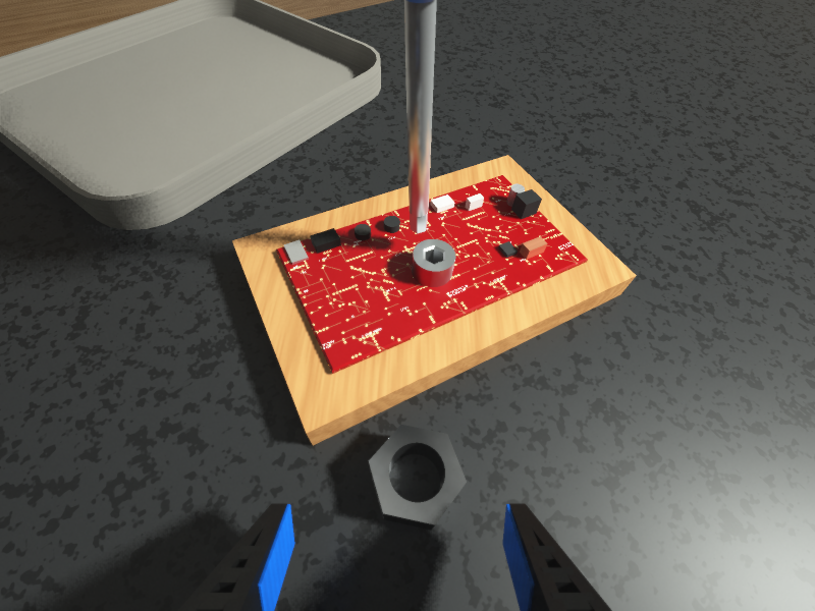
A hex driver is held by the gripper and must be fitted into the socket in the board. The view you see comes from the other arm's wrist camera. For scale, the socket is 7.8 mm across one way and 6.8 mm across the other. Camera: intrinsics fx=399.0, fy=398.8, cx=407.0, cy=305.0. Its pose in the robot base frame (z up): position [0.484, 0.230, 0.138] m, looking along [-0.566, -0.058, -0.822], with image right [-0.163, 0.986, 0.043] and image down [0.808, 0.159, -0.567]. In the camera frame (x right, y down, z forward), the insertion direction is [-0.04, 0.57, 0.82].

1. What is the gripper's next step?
Swing the hex driver's top 2.9° right and 5.9° away from the camera, pivoting on its tip. Roll it 7.8° counterclockwise, as seen from its top. Shift the hex driver 7 mm right and 11 mm towards the camera. Then push it straight in.
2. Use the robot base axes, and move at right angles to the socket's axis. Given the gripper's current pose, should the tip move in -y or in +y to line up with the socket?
+y
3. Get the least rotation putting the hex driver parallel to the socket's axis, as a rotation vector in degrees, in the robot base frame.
[-3, -6, 0]
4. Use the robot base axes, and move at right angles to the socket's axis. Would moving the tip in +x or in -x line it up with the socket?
+x
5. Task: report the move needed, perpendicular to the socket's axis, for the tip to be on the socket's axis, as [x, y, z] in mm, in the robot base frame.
[10.6, 7.8, 0.0]
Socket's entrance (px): [434, 254]
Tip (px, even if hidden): [418, 227]
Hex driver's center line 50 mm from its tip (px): [419, 109]
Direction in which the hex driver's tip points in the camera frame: [0.02, 0.49, 0.87]
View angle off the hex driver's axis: 40.2°
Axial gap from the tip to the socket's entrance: 2 mm
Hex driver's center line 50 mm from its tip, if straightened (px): [430, 99]
